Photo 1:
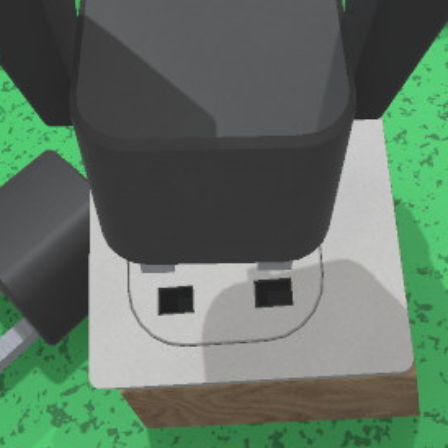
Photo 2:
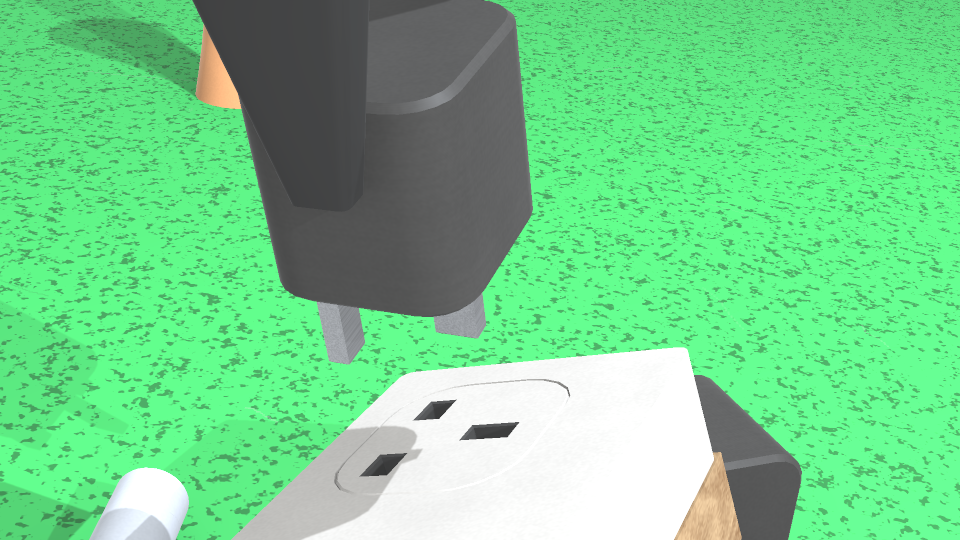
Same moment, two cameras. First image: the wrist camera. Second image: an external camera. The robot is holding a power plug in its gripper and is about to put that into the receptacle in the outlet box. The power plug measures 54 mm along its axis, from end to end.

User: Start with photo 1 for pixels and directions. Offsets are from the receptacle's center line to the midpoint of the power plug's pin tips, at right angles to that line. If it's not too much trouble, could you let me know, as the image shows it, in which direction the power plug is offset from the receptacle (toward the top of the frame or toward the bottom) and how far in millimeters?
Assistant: Toward the top of the frame, 2.9 mm

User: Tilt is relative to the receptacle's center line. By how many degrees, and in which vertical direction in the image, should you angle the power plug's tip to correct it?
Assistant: 16° up

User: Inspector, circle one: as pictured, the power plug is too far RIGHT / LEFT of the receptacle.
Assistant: Right

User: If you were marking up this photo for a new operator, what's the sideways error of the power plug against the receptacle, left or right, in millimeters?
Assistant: Right, 3.6 mm
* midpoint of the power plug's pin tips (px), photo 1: (215,218)
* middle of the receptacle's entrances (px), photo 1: (221,253)
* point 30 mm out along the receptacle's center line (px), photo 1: (189,227)
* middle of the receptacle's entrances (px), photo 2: (453,433)
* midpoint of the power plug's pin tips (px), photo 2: (422,324)
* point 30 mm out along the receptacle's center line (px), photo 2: (408,284)
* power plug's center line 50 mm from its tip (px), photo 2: (382,67)
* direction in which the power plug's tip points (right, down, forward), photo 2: [0.10, 0.83, 0.55]
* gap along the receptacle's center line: 23.5 mm
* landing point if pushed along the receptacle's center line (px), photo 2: (458,442)
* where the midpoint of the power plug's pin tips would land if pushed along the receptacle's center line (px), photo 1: (237,240)
